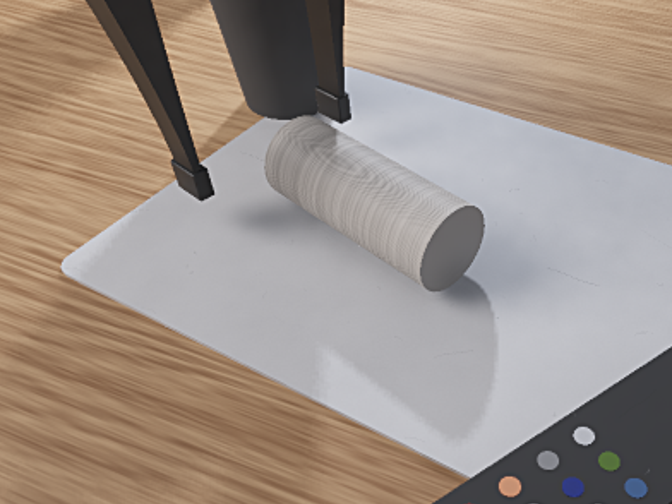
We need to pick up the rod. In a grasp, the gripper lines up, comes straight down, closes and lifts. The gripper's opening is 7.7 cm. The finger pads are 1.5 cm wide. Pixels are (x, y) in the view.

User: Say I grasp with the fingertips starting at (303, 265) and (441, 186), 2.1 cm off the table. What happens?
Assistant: It's held firmly, and lifts cleanly.
